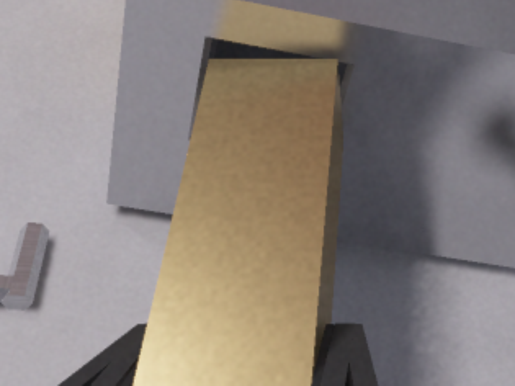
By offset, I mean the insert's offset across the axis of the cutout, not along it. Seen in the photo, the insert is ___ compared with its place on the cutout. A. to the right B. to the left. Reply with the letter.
A

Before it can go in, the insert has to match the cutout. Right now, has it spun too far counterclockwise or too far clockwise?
counterclockwise

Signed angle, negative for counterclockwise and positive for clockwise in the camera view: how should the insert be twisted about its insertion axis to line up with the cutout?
15°

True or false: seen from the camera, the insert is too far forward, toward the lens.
True

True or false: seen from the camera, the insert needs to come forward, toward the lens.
False

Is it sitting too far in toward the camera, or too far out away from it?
Too far in toward the camera

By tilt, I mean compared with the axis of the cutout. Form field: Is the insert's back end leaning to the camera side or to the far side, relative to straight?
The back end leans 4° to the far side.

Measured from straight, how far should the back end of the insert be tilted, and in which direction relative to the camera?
4°, toward the camera
